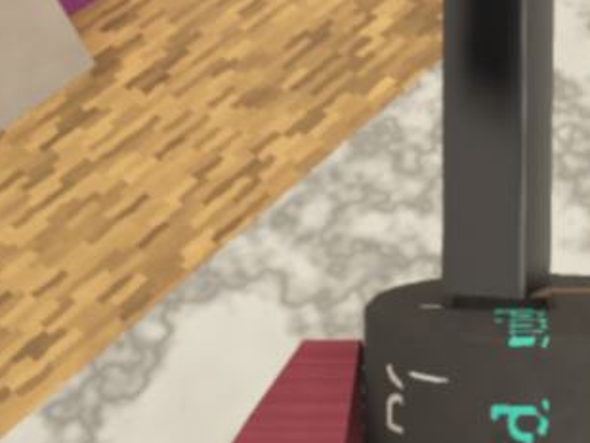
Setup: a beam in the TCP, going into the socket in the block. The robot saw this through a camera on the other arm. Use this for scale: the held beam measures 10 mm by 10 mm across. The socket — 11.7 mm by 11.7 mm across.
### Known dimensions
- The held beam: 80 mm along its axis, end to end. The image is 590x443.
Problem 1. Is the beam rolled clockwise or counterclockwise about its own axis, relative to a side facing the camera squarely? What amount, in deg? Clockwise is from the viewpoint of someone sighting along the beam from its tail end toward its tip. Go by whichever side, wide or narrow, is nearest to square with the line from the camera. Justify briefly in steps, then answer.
Across its tip, its midline runs from (457, 285) to (538, 291)
Square to the camera, that would run from (453, 288) to (541, 288)
So it's rolled about 22° clockwise
=> clockwise, 22°
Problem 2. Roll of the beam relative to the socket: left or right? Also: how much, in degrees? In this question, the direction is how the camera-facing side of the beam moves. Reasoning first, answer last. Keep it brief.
Across its tip, its midline runs from (457, 285) to (538, 291)
Matched to the socket, that would run from (453, 288) to (541, 288)
So it's rolled about 21° left
=> left, 21°
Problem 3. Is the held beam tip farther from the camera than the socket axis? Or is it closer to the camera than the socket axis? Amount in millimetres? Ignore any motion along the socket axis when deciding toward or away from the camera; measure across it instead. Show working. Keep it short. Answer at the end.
Tip at (497, 288), socket at (499, 299)
Gap along the axis ≈ 2.0 mm
Pushed straight in, it lands at (497, 305)
Its miss has a component of 6.8 px closer to the camera
Scale that way ≈ 1.61 px/mm
Offset = 6.8 / 1.61 = 4.2 mm
=> closer, 4.2 mm
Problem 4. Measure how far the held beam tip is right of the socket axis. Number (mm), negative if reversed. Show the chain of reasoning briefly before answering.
Tip at (497, 288), socket at (499, 299)
Gap along the axis ≈ 2.0 mm
Pushed straight in, it lands at (497, 305)
Its miss has a component of 1.9 px left
Scale that way ≈ 8.54 px/mm
Offset = 1.9 / 8.54 = 0.2 mm
=> -0.2
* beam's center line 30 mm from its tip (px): (499, 23)
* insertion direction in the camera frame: [-0.01, 1.00, 0.08]
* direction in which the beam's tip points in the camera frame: [-0.01, 1.00, 0.08]
